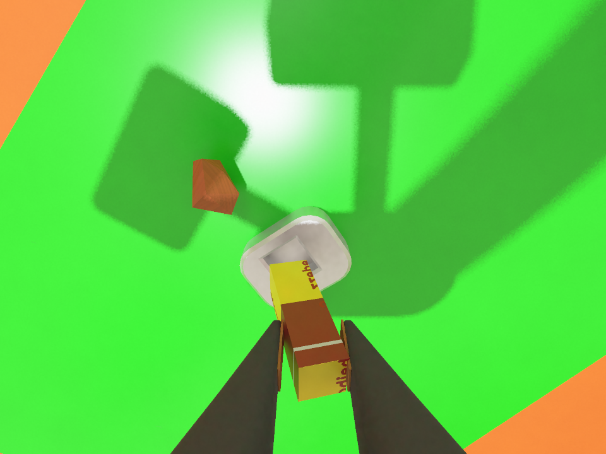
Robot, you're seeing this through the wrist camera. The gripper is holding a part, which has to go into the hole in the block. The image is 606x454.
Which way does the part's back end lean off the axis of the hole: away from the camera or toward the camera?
Away
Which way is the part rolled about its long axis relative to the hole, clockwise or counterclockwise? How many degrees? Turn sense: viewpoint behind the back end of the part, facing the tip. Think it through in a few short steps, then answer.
Across its tip, its midline runs from [269, 279] to [305, 274]
Matched to the hole, that would run from [273, 287] to [303, 266]
So it's rolled about 34° clockwise
Answer: 34° clockwise
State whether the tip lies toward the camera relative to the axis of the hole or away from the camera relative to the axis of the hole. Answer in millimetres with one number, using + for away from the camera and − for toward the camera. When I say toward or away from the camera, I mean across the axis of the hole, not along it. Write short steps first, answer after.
Tip at [288, 277], hole at [290, 264]
Gap along the axis ≈ 15.5 mm
Pushed straight in, it lands at [289, 261]
Its miss has a component of 3.3 px toward the camera
Scale that way ≈ 1.83 px/mm
Offset = 3.3 / 1.83 = 1.8 mm
Answer: -1.8
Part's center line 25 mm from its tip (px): [301, 315]
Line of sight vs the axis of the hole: 28°
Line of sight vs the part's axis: 39°
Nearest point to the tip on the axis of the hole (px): [289, 280]
